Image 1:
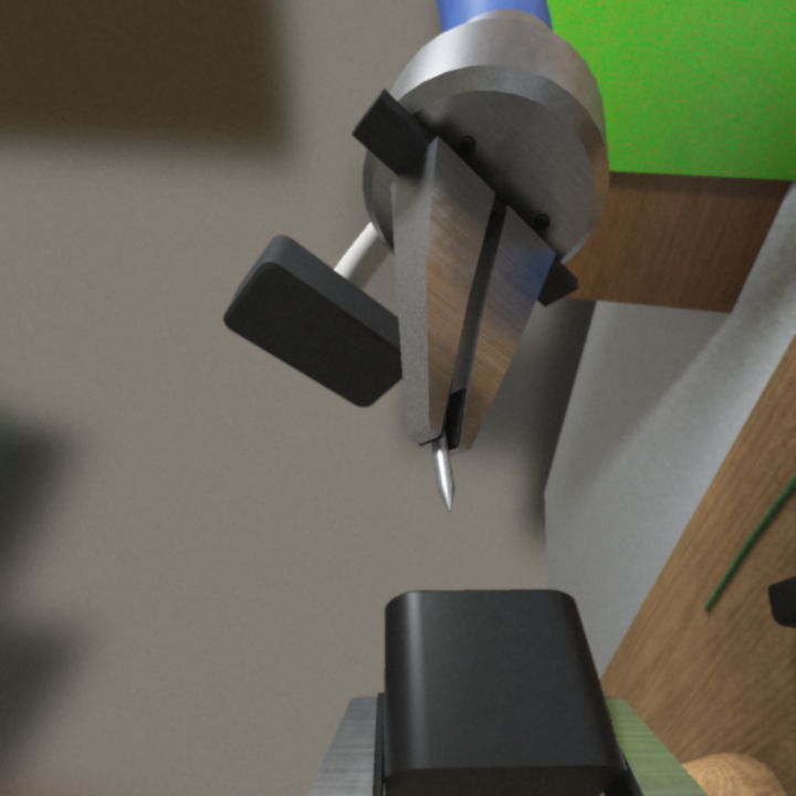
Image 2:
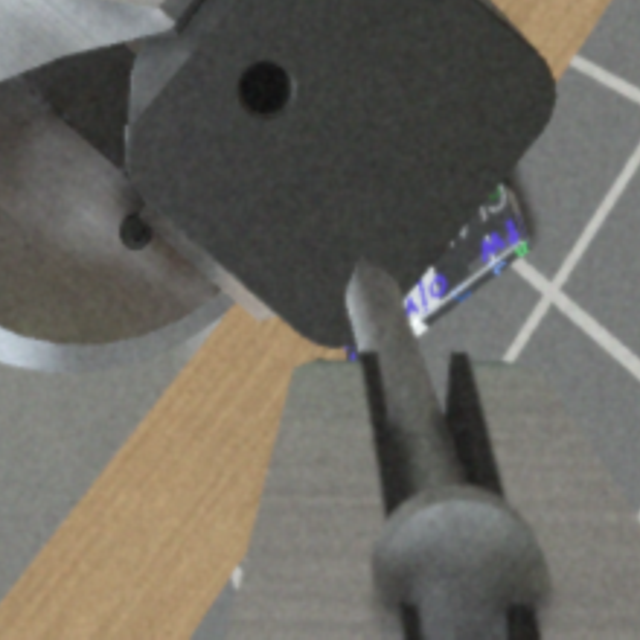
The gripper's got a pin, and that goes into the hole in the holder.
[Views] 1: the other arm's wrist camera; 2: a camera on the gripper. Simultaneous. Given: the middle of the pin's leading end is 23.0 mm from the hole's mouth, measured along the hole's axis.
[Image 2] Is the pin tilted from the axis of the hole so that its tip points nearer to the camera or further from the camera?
Further

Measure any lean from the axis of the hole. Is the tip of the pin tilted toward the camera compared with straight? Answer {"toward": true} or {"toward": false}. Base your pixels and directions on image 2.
{"toward": false}

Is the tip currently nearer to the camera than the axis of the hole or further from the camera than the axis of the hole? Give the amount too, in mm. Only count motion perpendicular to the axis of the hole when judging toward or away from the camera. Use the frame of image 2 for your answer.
Further, 4.2 mm

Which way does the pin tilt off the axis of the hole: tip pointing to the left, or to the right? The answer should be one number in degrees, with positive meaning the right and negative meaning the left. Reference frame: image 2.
0
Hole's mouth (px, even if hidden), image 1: (429, 633)
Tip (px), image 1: (449, 510)
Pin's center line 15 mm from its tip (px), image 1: (441, 453)
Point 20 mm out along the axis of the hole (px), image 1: (422, 522)
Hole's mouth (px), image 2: (266, 89)
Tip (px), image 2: (362, 260)
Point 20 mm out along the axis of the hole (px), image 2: (289, 192)
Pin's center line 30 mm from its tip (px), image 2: (460, 588)
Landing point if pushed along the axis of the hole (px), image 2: (320, 127)
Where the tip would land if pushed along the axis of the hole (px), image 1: (464, 634)

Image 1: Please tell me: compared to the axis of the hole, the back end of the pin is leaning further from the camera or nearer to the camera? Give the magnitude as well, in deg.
0 degrees
